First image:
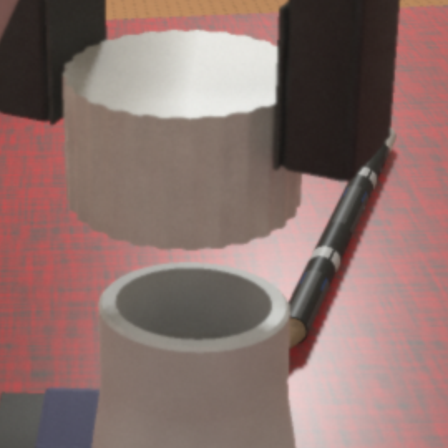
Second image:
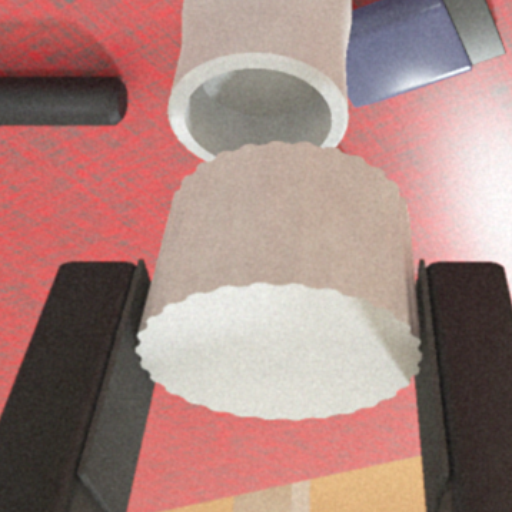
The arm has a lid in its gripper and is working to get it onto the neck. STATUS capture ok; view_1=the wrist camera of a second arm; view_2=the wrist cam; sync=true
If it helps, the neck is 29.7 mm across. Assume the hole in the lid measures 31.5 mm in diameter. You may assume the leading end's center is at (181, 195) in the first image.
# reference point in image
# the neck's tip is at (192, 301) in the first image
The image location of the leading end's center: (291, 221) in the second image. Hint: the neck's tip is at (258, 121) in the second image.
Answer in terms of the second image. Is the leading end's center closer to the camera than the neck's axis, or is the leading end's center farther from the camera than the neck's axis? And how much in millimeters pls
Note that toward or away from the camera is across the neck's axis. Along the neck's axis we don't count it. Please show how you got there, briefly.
The second image: leading end at (291, 221), neck at (258, 121)
The first image: leading end at (181, 195), neck at (192, 301)
Let g be the gap along the axis, d the offset away from the second image's camera, and s the offset to the right in the second image
s ≈ 6.1 mm
In the second image it looks 15.3 mm out along the axis: 0.75 g + 0.66 d - 0.03 s = 15.3
In the first image it looks -1.8 mm across the axis (right is positive): 0.51 d - 0.86 s = -1.8
Solving: g = 14.7 mm, d = 6.8 mm
Answer: 6.8 mm farther
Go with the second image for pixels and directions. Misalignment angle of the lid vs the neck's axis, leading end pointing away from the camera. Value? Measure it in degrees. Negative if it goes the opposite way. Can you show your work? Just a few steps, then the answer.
Leading end at (291, 221)
20 mm back along its center line: (281, 349)
If it were straight, that would be at (287, 352)
The difference has a component of 3.0 px closer to the camera
At about 3.29 px/mm, that's 3.0 / 3.29 = 0.9 mm
Its back end leans asin(0.9 / 20) = 3° that way, so its leading end points farther from the camera
Answer: 3
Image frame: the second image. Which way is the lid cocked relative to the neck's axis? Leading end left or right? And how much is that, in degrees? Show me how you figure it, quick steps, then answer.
Leading end at (291, 221)
20 mm back along its center line: (281, 349)
If it were straight, that would be at (287, 352)
The difference has a component of 5.8 px left
At about 7.57 px/mm, that's 5.8 / 7.57 = 0.8 mm
Its back end leans asin(0.8 / 20) = 2° that way, so its leading end points right
Answer: 2° right
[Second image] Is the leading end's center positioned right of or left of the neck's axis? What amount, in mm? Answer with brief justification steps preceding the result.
Leading end at (291, 221), neck at (258, 121)
Gap along the axis ≈ 14.5 mm
Pushed straight on, it lands at (293, 149)
Its miss has a component of 36.2 px right
Scale that way ≈ 5.92 px/mm
Offset = 36.2 / 5.92 = 6.1 mm
Answer: 6.1 mm right
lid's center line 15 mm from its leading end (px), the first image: (182, 109)
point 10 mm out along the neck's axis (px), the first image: (192, 244)
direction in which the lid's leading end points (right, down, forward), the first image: [0.07, 0.92, 0.40]
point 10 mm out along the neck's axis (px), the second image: (254, 170)
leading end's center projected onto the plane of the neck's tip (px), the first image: (182, 275)
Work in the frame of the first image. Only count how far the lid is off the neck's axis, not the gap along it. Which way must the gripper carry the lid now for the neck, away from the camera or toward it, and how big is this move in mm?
Toward the camera, 9.1 mm.
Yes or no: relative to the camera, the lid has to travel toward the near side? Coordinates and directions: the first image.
Yes
